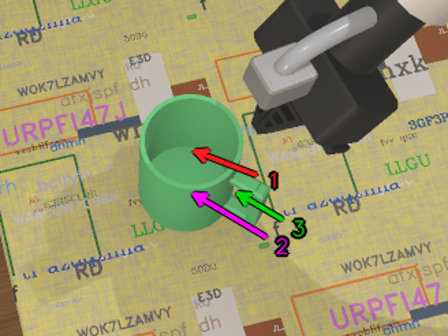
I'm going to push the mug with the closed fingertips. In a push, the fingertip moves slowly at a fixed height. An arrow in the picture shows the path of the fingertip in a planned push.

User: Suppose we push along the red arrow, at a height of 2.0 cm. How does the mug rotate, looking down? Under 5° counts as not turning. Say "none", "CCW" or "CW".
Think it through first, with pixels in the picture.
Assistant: The push goes from (255, 174) to (195, 151).
In the picture, it goes mostly left.
The center of mass is at (194, 172). Projected to the push's height, it's at (193, 182).
The push's line passes above the center of mass.
Pushing left, above the center of mass, turns it counterclockwise.
Answer: CCW
